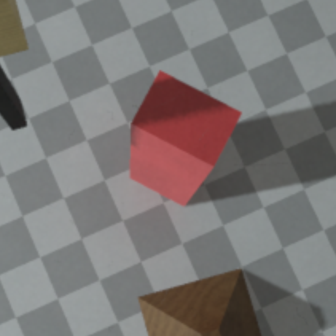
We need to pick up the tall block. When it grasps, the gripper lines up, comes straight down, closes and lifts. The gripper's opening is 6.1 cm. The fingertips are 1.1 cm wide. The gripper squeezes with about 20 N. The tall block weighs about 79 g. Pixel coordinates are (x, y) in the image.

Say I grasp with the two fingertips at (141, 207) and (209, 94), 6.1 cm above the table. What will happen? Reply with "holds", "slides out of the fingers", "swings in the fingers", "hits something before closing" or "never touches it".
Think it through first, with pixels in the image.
Way in: clear.
The fingers overlap it by 5.2 cm from their tips.
Width at the pads: 2.2 cm
Once gripped, the pads press on it head-on.
Weight: about 79 g
Center of mass: (174, 152), 0.0 cm horizontally from the middle of where it's gripped
The pads can hold that.
Answer: holds
